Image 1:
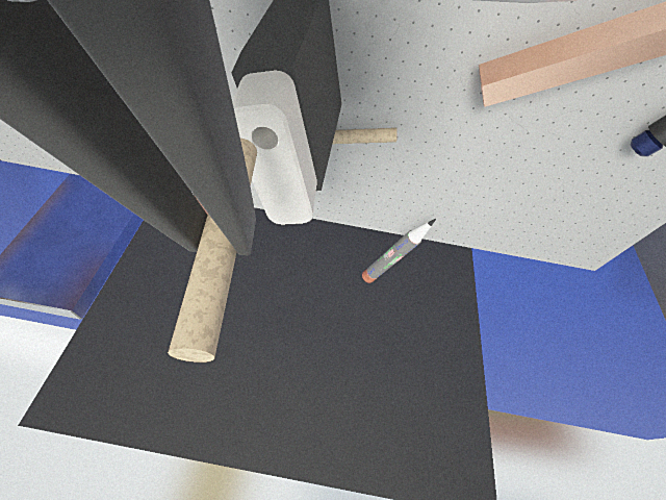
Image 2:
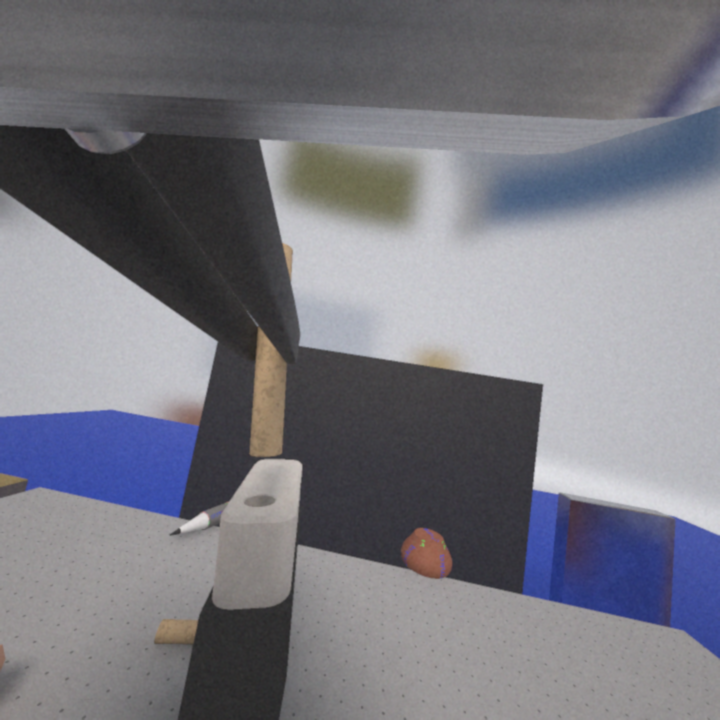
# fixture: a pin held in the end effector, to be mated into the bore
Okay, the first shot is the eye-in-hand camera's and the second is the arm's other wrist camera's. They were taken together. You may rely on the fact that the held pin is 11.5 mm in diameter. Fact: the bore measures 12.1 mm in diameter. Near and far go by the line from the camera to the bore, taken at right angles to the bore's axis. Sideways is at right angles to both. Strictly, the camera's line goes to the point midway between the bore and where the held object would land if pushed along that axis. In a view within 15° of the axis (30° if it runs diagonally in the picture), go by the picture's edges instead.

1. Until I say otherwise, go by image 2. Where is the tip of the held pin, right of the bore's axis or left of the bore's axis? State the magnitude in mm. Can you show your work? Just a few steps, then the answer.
Tip at (266, 453), bore at (260, 500)
Gap along the axis ≈ 21.3 mm
Pushed straight in, it lands at (260, 512)
Its miss has a component of 1.4 px right
Scale that way ≈ 2.73 px/mm
Offset = 1.4 / 2.73 = 0.5 mm
Answer: right, 0.5 mm
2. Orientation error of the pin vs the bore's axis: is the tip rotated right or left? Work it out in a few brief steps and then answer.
Tip at (266, 453)
30 mm back along its center line: (270, 373)
If it were straight, that would be at (273, 373)
The difference has a component of 2.8 px left
At about 2.71 px/mm, that's 2.8 / 2.71 = 1.0 mm
Its back end leans asin(1.0 / 30) = 2° that way, so its tip points right
Answer: right
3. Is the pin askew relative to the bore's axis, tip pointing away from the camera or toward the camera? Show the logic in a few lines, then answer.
If it were straight, the pin would be seen about 76° from end-on
It's seen about 78° from end-on
Its back end leans 78 - 76 = 2° away from the camera, so its tip points toward the camera
Answer: toward
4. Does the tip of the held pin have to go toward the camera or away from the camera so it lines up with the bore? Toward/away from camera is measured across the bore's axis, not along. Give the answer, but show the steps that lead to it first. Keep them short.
Image 2: tip at (266, 453), bore at (260, 500)
Image 1: tip at (242, 150), bore at (264, 139)
Let g be the gap along the axis, d the offset away from image 2's camera, and s the offset to the right in image 2
s ≈ 0.5 mm
In image 2 it looks 15.8 mm out along the axis: 0.93 g + 0.37 d = 15.8
In image 1 it looks -7.0 mm across the axis (right is positive): 0.61 d - 0.8 s = -7.0
Solving: g = 21.3 mm, d = -10.8 mm
Answer: away
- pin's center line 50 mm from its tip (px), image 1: (216, 256)
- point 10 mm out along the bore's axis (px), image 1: (260, 153)
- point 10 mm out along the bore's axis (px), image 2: (262, 474)
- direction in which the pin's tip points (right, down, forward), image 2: [-0.03, 0.99, -0.11]
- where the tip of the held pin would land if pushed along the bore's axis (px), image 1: (253, 118)
